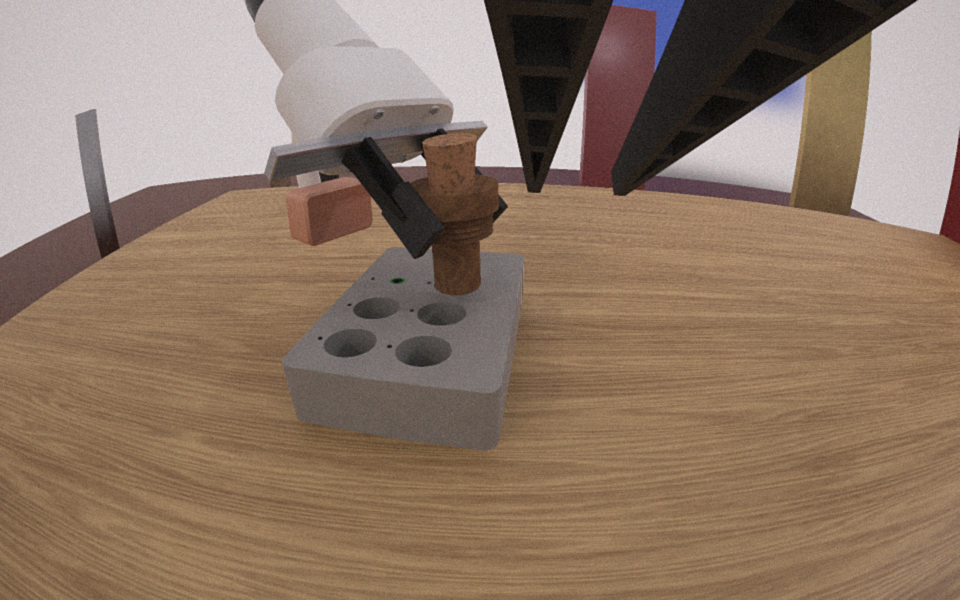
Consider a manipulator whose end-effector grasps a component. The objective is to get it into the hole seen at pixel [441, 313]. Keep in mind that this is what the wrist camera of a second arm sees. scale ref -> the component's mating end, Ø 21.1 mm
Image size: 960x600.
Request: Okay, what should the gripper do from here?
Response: Tilt the component's upper end 2.3 degrees right and 2.2 degrees away from the camera, pivoting on its bottom. Move the component 7.6 mm left and 11.4 mm toward the camera. Then slide it straight in.
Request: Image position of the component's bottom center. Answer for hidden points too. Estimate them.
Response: (457, 285)
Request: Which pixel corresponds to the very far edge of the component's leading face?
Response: (457, 275)
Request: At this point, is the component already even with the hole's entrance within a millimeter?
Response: no
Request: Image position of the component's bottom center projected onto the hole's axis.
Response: (441, 296)
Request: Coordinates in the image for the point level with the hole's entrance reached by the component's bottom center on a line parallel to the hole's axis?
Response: (458, 301)
